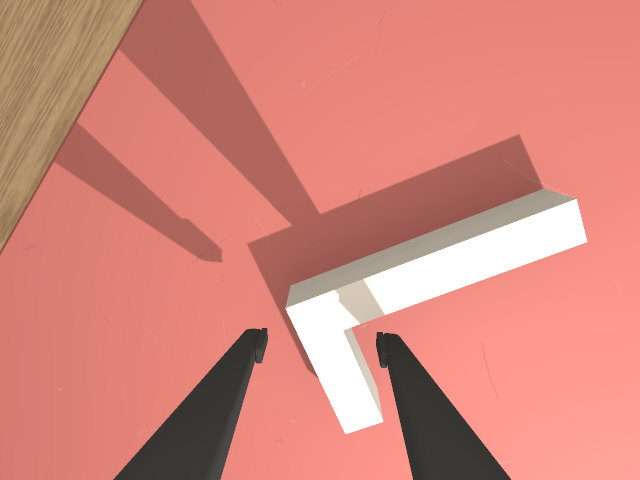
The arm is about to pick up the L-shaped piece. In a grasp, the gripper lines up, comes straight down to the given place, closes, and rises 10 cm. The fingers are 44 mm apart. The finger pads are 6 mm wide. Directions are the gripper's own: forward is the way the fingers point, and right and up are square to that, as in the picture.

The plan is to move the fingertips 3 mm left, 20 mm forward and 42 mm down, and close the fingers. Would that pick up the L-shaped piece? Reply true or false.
false

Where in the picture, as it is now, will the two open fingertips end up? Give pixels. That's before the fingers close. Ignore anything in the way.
[267, 391] and [359, 395]
